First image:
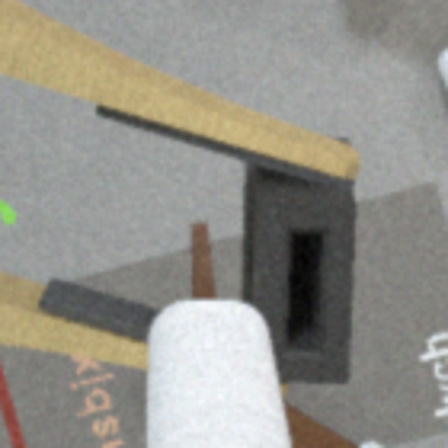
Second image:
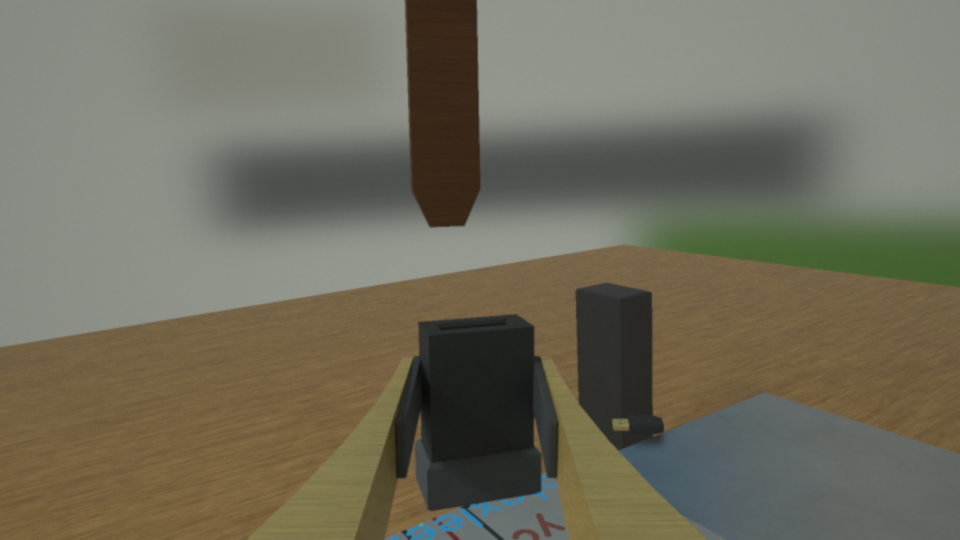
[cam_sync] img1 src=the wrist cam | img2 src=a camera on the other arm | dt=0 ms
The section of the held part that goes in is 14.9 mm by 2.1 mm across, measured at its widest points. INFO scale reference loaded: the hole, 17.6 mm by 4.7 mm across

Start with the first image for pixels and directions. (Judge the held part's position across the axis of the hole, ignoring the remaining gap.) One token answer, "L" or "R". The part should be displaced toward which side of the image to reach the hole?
R
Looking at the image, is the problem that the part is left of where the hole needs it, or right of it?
It's left of it.
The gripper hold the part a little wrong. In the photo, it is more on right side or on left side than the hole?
Left side
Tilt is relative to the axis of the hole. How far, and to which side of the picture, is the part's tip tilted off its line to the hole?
2° to the left
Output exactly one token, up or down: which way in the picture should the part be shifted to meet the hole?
down
